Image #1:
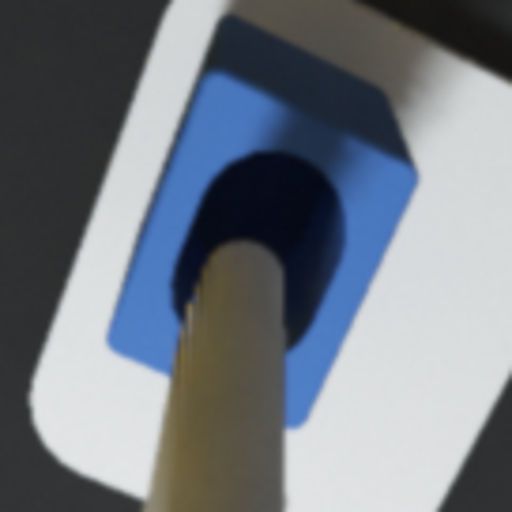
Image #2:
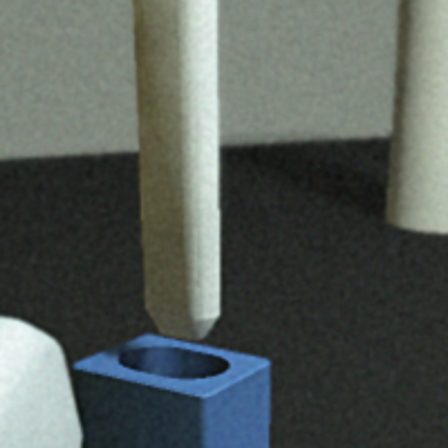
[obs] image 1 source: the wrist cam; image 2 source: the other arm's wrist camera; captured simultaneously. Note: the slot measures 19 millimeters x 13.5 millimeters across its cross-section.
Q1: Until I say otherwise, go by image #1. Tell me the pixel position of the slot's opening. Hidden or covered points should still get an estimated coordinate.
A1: (257, 262)

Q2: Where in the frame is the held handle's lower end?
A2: (231, 303)

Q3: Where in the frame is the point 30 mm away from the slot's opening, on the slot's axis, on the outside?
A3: (255, 366)

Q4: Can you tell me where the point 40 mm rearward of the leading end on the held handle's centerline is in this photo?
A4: (215, 469)

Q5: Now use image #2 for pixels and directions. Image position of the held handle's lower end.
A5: (183, 334)

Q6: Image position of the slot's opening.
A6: (174, 362)

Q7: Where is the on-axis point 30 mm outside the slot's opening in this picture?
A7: (169, 176)

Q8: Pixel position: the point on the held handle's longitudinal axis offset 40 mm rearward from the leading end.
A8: (176, 68)

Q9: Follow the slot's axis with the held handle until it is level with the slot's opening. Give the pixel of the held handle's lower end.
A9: (183, 367)

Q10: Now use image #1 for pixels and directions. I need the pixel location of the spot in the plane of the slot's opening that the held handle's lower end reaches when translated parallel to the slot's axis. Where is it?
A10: (232, 285)

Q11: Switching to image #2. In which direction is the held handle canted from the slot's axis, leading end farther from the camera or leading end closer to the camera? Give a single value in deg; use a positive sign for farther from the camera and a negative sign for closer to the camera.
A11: 0

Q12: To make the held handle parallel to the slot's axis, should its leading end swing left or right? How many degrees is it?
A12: 0°

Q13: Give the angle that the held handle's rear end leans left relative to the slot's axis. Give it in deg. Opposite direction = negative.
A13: 0

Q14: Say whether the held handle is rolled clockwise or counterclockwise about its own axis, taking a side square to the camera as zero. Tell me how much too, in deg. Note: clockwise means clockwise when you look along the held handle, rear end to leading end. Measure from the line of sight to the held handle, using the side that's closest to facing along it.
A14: clockwise, 35°

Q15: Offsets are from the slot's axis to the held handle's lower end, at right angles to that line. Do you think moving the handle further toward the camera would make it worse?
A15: Yes
